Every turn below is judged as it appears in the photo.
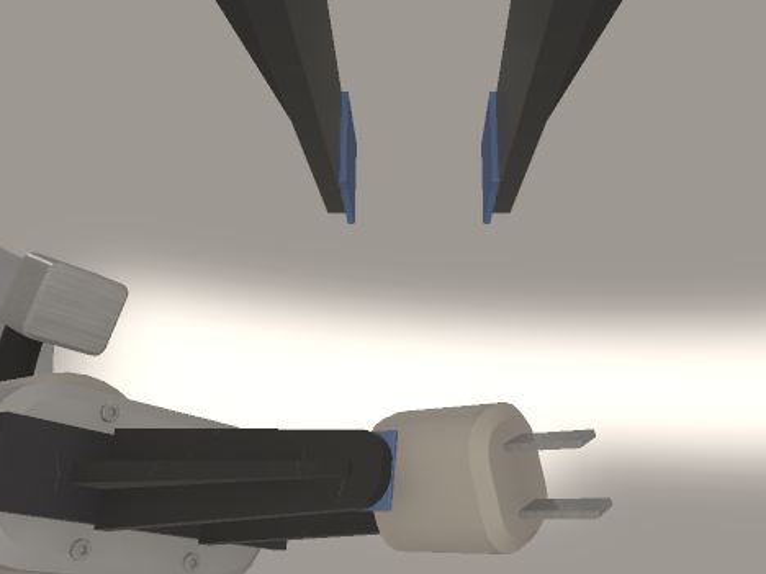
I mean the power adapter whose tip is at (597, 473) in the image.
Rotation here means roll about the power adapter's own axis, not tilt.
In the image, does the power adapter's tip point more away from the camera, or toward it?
Toward
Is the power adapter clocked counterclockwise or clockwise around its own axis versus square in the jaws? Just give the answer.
Counterclockwise
